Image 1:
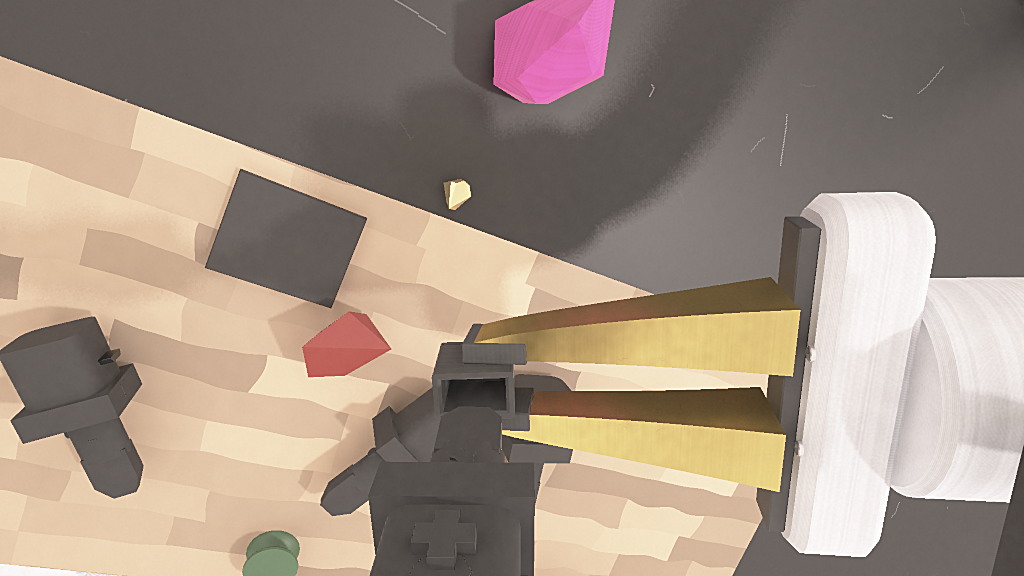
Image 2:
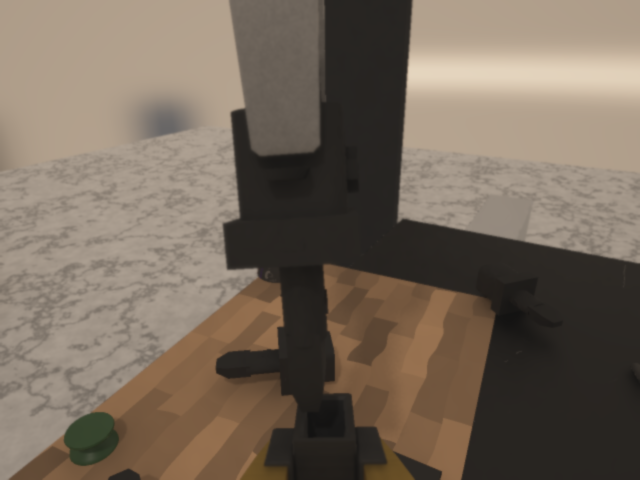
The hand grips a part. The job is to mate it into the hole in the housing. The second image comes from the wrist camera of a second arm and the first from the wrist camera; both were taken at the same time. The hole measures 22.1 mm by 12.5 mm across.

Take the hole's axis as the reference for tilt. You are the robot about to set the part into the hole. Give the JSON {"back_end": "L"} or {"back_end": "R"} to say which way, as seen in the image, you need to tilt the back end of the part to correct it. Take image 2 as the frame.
{"back_end": "R"}
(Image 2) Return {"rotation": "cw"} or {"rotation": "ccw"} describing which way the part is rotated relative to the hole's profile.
{"rotation": "cw"}
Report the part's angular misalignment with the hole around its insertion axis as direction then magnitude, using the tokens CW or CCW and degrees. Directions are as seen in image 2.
CW 2
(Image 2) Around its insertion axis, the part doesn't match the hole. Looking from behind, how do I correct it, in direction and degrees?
Counter-clockwise by 2°
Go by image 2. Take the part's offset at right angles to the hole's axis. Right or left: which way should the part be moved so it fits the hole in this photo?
right
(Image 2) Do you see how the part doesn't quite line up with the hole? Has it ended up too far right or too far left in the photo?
It's ended up too far left.
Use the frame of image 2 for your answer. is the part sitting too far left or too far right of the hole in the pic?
too far left
